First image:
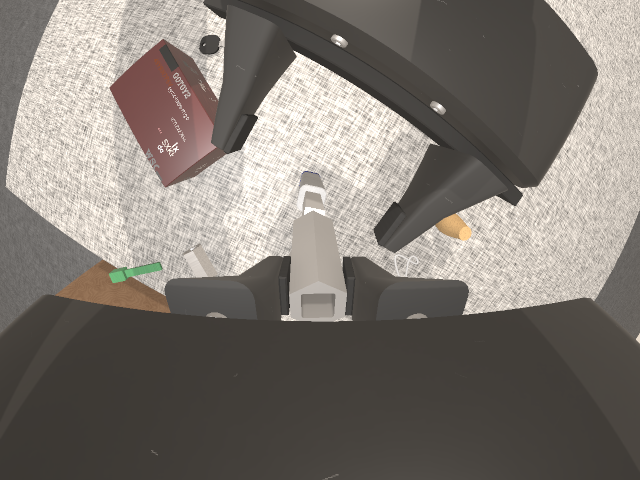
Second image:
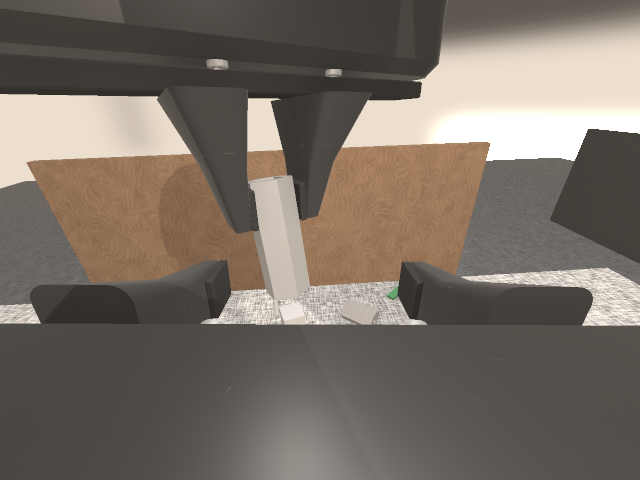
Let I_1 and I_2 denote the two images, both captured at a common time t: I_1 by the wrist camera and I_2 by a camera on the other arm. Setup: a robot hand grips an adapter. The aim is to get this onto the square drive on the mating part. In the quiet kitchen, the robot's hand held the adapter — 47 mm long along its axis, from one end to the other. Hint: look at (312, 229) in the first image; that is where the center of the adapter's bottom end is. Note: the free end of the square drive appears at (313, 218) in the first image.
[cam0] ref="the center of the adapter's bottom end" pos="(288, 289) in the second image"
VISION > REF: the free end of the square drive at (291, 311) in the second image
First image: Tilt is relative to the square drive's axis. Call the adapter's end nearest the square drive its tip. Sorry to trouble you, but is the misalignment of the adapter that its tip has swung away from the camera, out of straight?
No
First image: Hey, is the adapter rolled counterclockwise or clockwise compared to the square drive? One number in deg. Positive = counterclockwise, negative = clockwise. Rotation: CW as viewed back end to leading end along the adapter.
12
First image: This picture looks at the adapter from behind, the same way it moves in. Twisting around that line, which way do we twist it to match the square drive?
Clockwise.
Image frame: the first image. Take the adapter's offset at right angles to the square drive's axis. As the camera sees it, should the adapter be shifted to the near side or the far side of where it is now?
the near side
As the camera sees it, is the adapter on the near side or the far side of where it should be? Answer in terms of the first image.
the far side
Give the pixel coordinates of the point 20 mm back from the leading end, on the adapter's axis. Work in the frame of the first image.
(314, 255)
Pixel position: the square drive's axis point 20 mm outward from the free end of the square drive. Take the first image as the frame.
(314, 231)
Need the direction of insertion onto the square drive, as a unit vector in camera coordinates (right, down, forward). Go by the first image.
[-0.05, -0.33, 0.94]
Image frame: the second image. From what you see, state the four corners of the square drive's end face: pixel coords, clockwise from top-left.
(279, 306), (299, 301), (305, 315), (283, 321)
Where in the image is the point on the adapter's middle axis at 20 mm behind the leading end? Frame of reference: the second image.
(280, 246)
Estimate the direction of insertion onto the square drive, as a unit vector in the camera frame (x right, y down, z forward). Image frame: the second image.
[0.03, 0.88, 0.48]
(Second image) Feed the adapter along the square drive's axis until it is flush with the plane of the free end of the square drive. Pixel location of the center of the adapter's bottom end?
(290, 307)
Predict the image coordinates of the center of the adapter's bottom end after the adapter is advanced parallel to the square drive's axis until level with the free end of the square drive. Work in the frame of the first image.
(312, 223)
